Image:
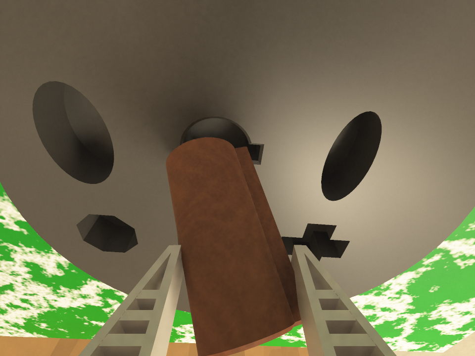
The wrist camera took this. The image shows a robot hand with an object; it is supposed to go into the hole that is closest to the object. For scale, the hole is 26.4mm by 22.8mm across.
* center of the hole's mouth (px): (216, 151)
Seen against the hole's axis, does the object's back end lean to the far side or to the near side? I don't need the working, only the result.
far side
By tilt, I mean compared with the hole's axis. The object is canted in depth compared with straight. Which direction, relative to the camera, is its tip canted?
Toward the camera
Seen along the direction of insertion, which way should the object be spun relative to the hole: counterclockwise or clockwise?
It should be spun clockwise.
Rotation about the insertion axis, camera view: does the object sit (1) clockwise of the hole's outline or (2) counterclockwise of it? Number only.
2
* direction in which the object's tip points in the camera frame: [-0.28, -0.84, 0.47]
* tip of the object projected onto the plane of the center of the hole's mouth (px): (203, 149)
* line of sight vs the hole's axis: 30°
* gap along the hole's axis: 0.0063 m
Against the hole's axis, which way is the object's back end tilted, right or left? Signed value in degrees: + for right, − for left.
+22
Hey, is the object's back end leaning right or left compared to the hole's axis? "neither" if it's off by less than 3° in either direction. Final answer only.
right
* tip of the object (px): (201, 158)
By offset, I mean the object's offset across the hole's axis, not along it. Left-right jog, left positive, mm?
-4.3 mm
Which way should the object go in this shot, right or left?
It should go right.
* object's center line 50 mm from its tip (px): (247, 338)
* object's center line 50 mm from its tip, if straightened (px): (158, 331)
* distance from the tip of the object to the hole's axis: 0.0043 m
